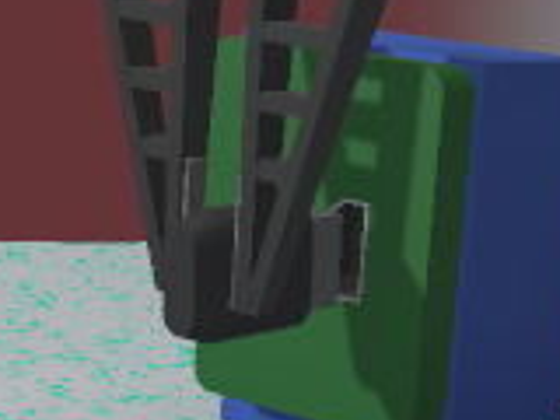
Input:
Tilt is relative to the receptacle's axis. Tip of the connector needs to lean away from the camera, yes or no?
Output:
Yes

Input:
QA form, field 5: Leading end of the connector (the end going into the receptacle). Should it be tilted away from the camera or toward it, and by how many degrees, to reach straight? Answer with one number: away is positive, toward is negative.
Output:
9°
